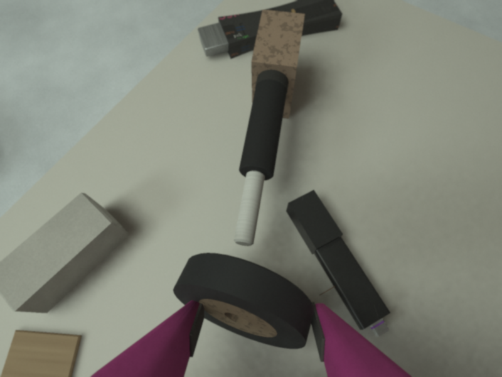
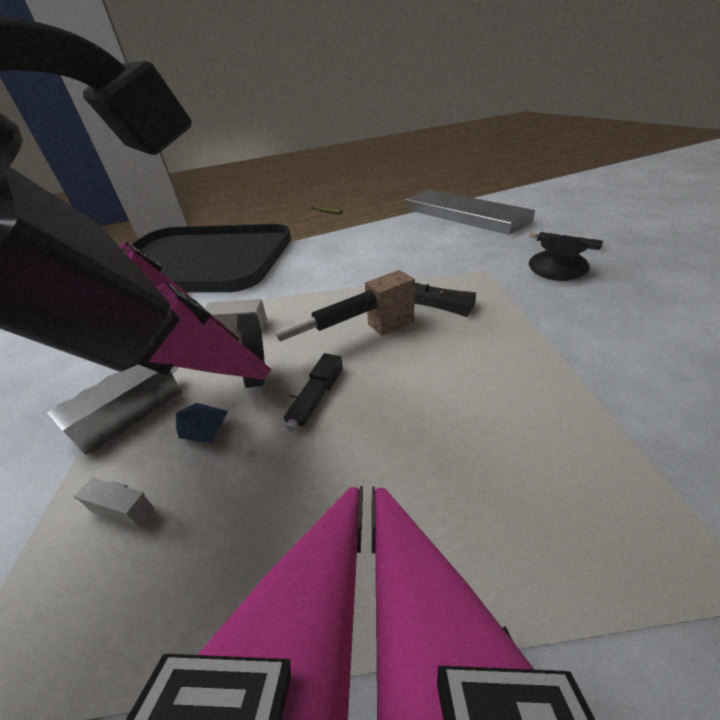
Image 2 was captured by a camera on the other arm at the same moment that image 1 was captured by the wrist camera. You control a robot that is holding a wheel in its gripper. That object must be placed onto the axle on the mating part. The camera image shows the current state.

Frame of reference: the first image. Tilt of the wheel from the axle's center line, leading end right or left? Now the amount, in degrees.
12 degrees right

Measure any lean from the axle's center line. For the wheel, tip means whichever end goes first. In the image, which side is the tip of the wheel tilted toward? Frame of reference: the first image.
Right

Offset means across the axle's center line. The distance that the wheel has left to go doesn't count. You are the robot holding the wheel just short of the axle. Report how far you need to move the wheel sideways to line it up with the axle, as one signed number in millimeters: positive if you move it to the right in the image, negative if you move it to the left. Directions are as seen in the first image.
-4.8 mm

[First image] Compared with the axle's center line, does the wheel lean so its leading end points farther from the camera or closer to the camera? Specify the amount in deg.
12 degrees farther

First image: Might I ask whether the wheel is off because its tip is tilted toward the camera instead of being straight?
No

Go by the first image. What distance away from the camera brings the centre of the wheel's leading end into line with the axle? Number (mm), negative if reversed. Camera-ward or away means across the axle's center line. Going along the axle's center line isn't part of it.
-1.0
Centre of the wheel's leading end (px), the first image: (249, 287)
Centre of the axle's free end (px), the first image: (243, 243)
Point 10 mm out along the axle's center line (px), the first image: (238, 270)
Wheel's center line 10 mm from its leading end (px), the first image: (238, 314)
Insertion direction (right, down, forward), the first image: [0.17, -0.91, 0.38]
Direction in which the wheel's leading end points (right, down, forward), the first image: [0.35, -0.76, 0.55]
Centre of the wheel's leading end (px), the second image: (259, 350)
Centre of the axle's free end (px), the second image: (277, 336)
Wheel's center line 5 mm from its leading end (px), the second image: (251, 350)
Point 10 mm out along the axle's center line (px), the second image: (263, 342)
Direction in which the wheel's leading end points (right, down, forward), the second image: [0.93, -0.11, 0.36]
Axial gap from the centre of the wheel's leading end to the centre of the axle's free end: 15.0 mm
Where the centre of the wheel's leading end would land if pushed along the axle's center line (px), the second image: (280, 341)
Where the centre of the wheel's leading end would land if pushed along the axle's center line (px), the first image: (255, 246)
